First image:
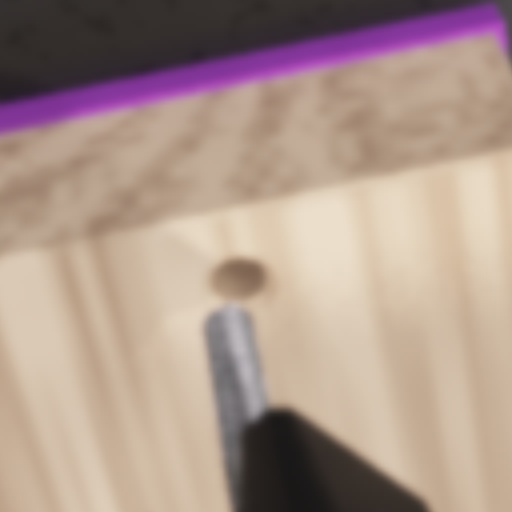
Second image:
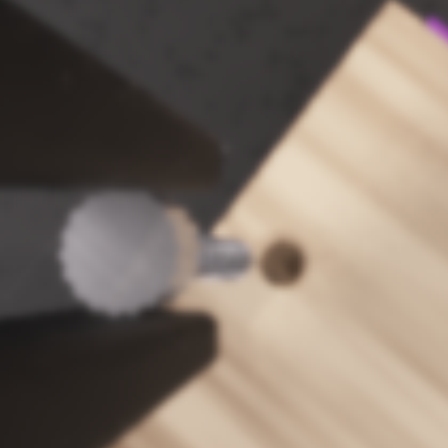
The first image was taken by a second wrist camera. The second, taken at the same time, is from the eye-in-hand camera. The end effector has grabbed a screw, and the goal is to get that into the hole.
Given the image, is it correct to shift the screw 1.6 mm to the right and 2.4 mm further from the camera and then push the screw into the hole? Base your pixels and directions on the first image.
Yes. It's already straight, so go ahead.
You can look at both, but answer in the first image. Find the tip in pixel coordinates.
(227, 322)
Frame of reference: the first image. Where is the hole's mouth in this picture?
(239, 286)
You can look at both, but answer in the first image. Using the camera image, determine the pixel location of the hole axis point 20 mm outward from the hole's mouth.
(264, 443)
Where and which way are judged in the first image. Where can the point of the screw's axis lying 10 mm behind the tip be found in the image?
(241, 404)
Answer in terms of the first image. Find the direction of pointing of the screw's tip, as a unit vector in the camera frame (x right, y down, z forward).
[-0.15, -0.49, 0.86]
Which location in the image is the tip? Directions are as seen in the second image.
(233, 259)
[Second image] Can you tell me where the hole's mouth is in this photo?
(279, 264)
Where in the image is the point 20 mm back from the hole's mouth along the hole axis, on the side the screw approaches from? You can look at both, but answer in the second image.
(214, 260)
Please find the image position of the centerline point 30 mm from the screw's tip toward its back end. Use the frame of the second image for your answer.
(127, 251)
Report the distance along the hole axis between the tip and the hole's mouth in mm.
7.2 mm
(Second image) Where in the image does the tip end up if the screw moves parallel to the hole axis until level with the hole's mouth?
(256, 260)
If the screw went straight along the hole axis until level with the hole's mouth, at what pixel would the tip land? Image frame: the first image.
(219, 270)
